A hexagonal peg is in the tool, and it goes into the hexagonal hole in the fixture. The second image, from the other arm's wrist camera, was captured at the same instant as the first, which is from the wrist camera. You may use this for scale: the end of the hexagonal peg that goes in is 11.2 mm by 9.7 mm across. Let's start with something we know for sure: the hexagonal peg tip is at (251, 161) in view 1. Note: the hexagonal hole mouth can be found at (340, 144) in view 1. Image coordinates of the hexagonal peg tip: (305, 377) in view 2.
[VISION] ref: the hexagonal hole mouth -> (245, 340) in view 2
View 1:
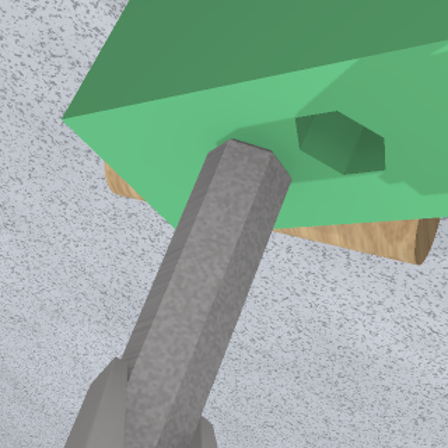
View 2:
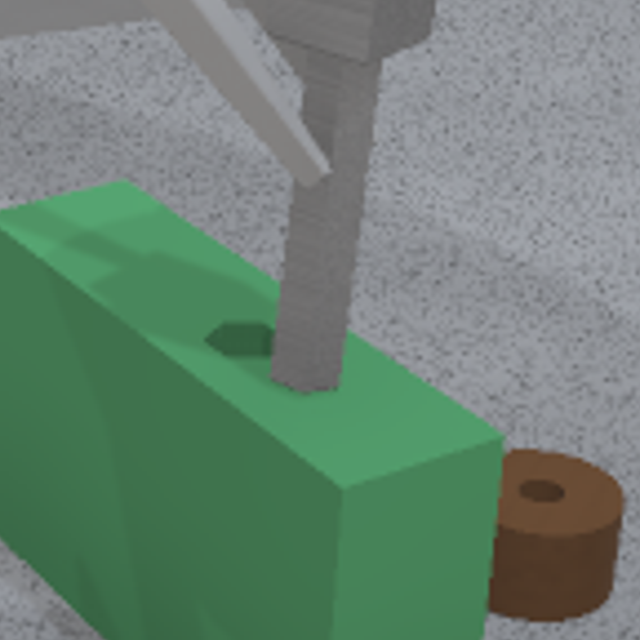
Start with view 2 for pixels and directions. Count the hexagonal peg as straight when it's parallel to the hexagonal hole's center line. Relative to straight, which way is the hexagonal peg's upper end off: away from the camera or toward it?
Its upper end is off away from the camera.
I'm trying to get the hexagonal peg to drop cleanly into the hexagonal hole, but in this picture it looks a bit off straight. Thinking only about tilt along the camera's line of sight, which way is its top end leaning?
Away from the camera
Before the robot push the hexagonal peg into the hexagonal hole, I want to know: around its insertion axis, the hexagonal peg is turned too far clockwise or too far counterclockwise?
Too far counterclockwise
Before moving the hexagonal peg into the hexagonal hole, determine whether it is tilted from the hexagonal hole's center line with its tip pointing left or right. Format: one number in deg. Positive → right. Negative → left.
-3
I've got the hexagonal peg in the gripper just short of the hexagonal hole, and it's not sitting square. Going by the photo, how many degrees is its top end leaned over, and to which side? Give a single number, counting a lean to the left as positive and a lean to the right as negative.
-3°
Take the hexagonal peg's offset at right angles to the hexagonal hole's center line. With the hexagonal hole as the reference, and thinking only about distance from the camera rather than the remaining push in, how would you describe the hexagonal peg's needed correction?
Further from the camera
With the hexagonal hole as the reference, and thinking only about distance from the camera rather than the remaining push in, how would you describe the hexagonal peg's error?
Closer to the camera than the target
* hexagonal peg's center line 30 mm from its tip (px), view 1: (165, 373)
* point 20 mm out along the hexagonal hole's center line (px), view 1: (278, 286)
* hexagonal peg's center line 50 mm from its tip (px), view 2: (347, 39)
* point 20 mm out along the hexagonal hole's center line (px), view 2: (251, 215)
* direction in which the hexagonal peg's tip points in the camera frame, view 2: [-0.05, 0.89, 0.45]
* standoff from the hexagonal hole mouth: 0.5 mm
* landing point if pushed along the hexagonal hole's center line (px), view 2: (305, 380)
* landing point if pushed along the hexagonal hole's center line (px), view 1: (253, 158)
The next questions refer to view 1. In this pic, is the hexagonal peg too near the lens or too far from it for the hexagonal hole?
Too far
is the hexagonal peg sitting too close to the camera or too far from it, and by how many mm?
too far from the camera, 11.0 mm
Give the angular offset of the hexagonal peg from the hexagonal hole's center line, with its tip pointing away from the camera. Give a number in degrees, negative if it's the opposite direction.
-3
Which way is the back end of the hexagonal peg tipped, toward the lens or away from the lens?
Away from the lens
